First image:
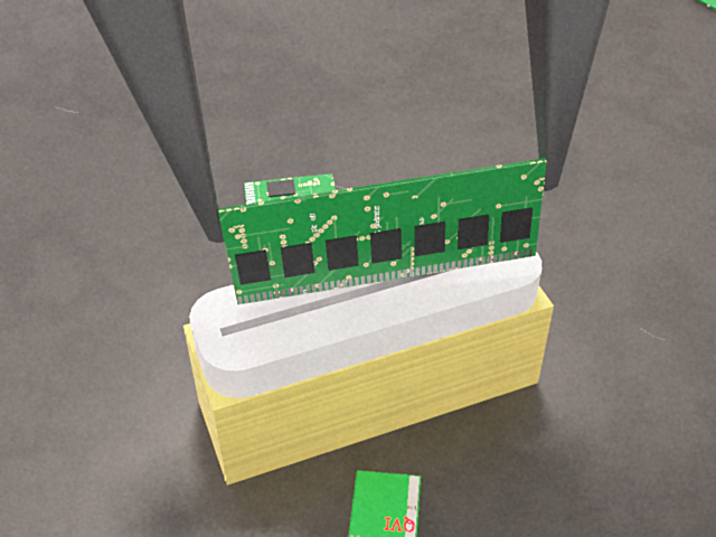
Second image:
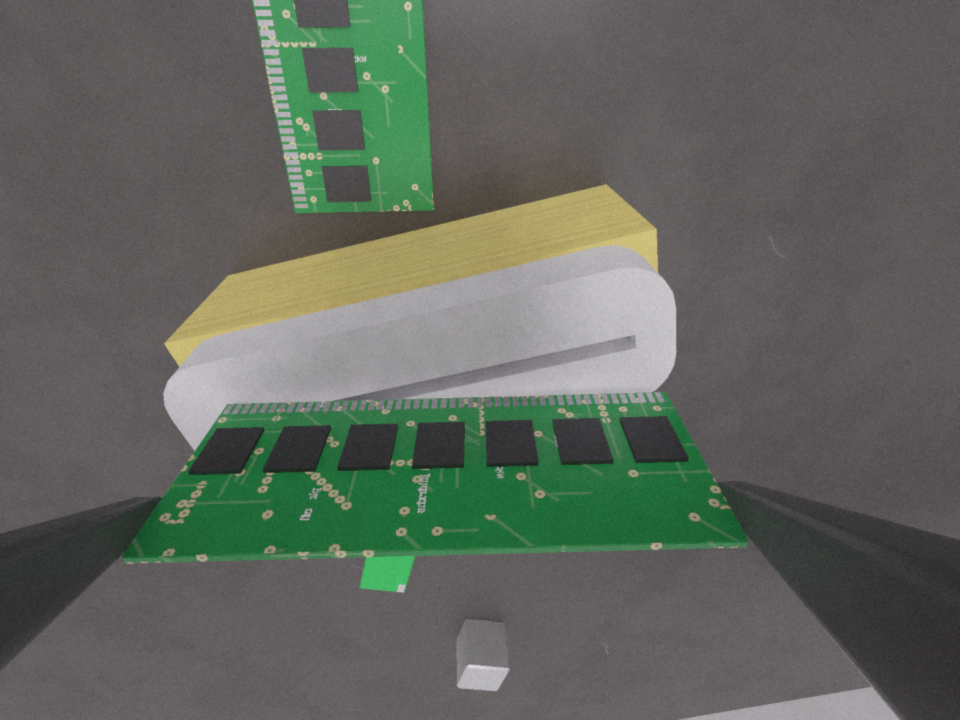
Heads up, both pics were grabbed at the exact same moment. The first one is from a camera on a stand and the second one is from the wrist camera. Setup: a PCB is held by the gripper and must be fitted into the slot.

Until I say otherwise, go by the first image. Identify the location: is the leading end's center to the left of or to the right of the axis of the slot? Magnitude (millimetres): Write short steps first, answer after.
Leading end at (388, 279), slot at (369, 289)
Gap along the axis ≈ 4.4 mm
Pushed straight in, it lands at (388, 288)
Its miss has a component of 18.6 px to the right
Scale that way ≈ 3.04 px/mm
Offset = 18.6 / 3.04 = 6.1 mm
Answer: Right, 6.1 mm
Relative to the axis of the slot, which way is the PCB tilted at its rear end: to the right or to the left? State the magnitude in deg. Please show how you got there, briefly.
Leading end at (388, 279)
30 mm back along its center line: (385, 210)
If it were straight, that would be at (389, 210)
The difference has a component of 4.4 px to the left
At about 3.29 px/mm, that's 4.4 / 3.29 = 1.3 mm
Its rear end leans asin(1.3 / 30) = 2° that way, so its leading end points to the right
Answer: Left, 2 degrees
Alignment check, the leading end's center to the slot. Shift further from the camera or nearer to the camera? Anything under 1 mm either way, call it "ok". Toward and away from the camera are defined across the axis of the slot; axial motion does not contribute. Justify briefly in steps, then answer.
The first image: leading end at (388, 279), slot at (369, 289)
The second image: leading end at (446, 400), slot at (419, 388)
Let g be the gap along the axis, d the offset away from the first image's camera, and s the offset to the right in the first image
s ≈ 6.1 mm
In the first image it looks 3.5 mm out along the axis: 0.69 g + 0.72 d - 0.01 s = 3.5
In the second image it looks 2.3 mm out along the axis: 0.58 g - 0.81 d + 0.04 s = 2.3
Solving: g = 4.5 mm, d = 0.7 mm
Answer: ok
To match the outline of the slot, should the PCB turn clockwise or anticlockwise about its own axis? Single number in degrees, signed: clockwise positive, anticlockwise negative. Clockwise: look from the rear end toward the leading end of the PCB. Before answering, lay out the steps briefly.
Across its leading end, its midline runs from (245, 302) to (527, 256)
Matched to the slot, that would run from (250, 322) to (516, 238)
So it's rolled about 11° clockwise
Answer: -11
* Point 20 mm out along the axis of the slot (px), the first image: (369, 245)
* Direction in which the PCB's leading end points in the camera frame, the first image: [0.05, 0.70, 0.71]
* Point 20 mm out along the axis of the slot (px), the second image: (415, 446)
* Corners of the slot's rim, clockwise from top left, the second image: (215, 426), (632, 335), (633, 348), (223, 437)
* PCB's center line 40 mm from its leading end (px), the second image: (434, 550)
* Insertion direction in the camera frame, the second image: [-0.06, -0.53, 0.84]
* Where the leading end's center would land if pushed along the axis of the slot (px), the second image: (446, 388)
